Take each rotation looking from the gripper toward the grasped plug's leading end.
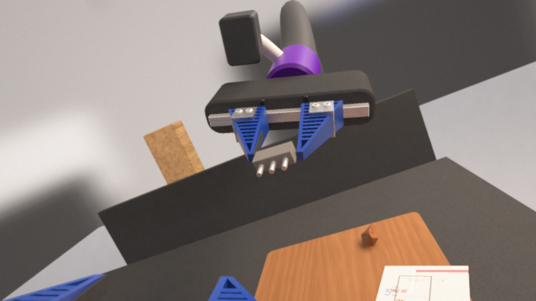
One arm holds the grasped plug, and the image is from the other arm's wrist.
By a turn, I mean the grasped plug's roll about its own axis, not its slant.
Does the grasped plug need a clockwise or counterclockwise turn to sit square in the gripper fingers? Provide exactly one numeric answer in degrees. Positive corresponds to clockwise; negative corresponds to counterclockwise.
-16
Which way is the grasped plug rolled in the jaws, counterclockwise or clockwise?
clockwise
